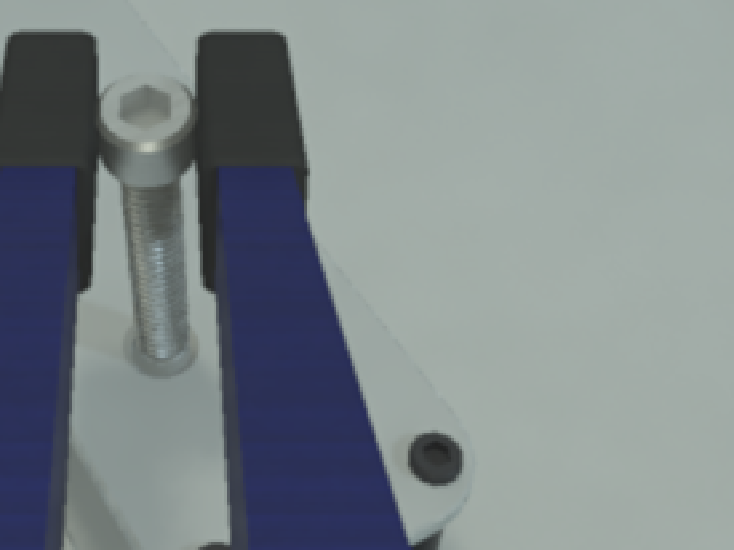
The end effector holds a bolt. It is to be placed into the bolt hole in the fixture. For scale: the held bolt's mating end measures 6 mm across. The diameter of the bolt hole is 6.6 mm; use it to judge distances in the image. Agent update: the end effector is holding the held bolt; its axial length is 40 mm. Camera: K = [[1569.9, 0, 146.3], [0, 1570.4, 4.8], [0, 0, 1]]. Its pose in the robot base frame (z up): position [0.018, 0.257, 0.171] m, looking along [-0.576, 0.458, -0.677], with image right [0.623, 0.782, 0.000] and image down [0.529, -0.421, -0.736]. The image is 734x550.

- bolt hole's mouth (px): [160, 345]

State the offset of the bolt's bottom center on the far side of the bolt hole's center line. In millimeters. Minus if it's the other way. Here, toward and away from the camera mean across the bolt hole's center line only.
-1

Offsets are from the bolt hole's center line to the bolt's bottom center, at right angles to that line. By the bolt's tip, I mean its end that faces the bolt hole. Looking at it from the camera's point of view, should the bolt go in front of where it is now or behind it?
behind

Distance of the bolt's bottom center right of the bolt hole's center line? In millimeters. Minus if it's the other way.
0

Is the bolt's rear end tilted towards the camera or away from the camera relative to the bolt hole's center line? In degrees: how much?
4 deg towards

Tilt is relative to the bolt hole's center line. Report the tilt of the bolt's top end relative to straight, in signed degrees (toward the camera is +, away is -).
+4°
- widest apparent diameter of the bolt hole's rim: 60 px
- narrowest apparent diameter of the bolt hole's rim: 50 px
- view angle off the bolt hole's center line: 35 deg
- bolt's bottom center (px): [162, 341]

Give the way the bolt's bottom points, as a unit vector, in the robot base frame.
[-0.03, 0.08, -1.00]
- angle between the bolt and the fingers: 70 deg
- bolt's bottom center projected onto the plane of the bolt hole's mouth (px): [162, 350]

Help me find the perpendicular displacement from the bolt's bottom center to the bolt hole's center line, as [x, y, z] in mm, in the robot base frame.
[-0.6, 0.2, 0.0]

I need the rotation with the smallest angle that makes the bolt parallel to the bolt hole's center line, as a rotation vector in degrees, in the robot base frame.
[-5, -2, 0]
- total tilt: 5 deg
